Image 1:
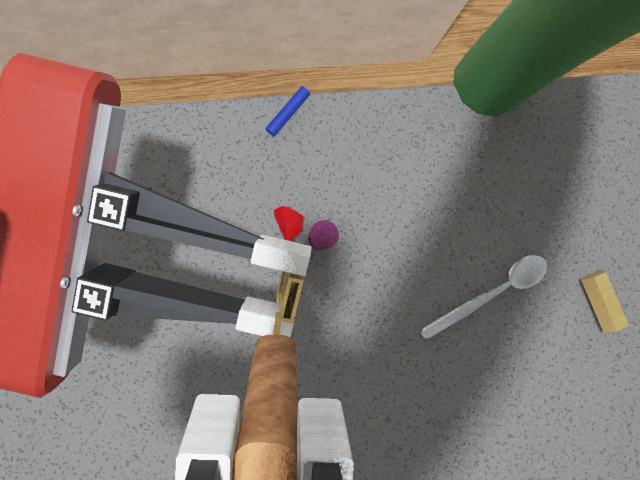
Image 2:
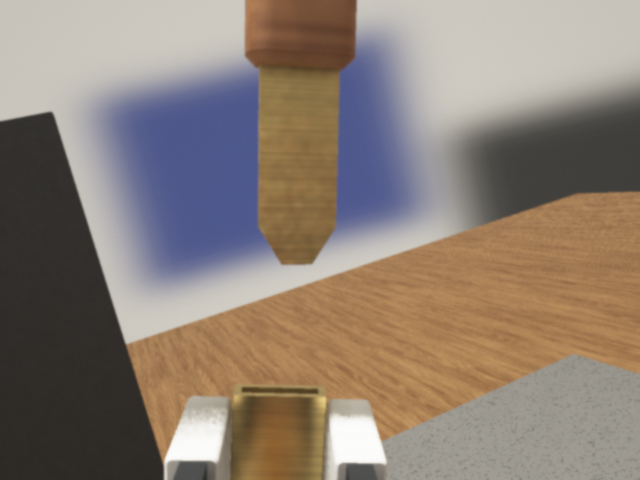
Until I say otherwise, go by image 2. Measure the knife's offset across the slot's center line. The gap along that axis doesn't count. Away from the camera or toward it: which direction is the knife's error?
Toward the camera.
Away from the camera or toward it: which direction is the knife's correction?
Away from the camera.
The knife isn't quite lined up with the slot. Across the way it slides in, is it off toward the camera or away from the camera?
toward
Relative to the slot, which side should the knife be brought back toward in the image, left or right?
Left
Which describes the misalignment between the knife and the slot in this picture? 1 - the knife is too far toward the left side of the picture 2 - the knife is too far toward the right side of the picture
2
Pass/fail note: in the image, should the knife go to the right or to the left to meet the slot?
To the left
